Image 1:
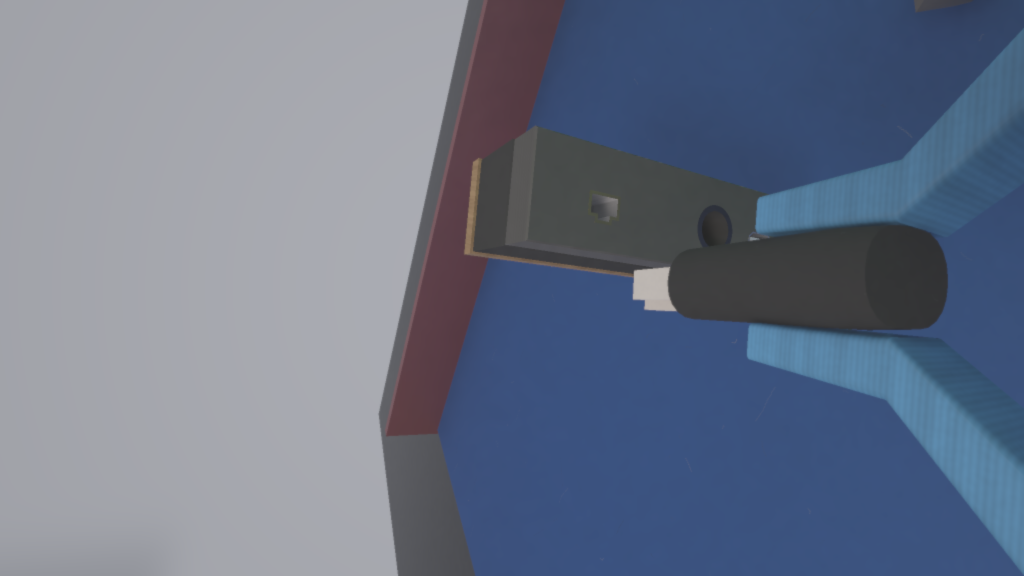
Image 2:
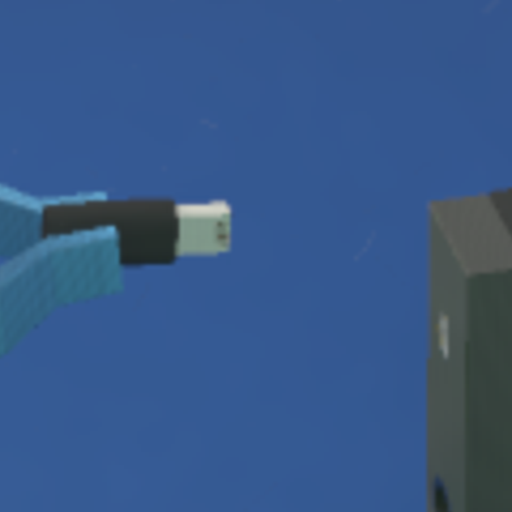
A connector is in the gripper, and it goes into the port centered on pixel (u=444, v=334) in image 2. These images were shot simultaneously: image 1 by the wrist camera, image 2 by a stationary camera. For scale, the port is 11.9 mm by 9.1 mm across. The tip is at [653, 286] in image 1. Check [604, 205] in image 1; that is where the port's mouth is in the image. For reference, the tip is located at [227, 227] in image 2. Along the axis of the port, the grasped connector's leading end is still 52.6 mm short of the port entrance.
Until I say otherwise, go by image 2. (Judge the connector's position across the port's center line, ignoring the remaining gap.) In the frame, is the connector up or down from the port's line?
It's up from the line in the frame.

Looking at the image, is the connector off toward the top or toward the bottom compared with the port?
It's off toward the top of the image.

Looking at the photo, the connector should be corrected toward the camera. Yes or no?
Yes

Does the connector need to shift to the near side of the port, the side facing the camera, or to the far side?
near

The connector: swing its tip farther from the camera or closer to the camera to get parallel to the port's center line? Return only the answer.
closer

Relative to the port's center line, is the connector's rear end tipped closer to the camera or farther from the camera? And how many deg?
closer, 4°
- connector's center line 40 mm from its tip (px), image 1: [830, 280]
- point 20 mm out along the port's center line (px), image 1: [642, 196]
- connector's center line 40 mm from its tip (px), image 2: [81, 235]
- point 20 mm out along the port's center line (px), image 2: [372, 344]
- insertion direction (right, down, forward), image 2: [0.96, -0.10, 0.26]
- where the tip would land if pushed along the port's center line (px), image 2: [414, 202]
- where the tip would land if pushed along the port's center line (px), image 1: [542, 285]
